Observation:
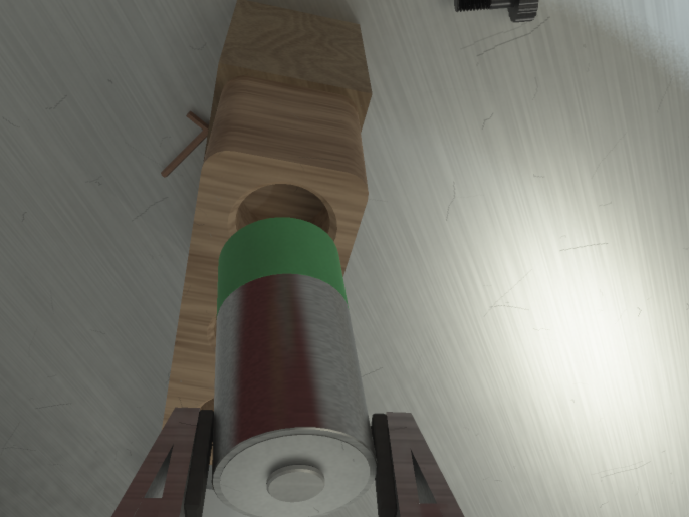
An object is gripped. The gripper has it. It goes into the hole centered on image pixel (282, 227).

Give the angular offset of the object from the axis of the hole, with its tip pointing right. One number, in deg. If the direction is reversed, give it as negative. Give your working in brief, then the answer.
Tip at (279, 263)
50 mm back along its center line: (295, 479)
If it were straight, that would be at (266, 470)
The difference has a component of 30.0 px right
At about 6.47 px/mm, that's 30.0 / 6.47 = 4.6 mm
Its rear end leans asin(4.6 / 50) = 5° that way, so its tip points left
So: -5
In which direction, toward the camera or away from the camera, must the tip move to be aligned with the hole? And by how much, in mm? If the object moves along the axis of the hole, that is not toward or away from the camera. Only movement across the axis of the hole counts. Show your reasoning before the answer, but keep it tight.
Tip at (279, 263), hole at (282, 227)
Gap along the axis ≈ 38.9 mm
Pushed straight in, it lands at (284, 169)
Its miss has a component of 58.1 px toward the camera
Scale that way ≈ 3.06 px/mm
Offset = 58.1 / 3.06 = 19.0 mm
So: Away, 19.0 mm
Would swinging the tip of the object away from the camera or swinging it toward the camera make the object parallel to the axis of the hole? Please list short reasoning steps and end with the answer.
If it were straight, the object would be seen about 39° from end-on
It's seen about 42° from end-on
Its rear end leans 42 - 39 = 3° away from the camera, so its tip points toward the camera
So: Away
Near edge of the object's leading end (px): (282, 216)
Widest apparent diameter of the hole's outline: 95 px
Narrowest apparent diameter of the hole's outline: 77 px
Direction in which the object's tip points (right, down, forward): [-0.09, -0.59, 0.80]
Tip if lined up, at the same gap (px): (276, 327)
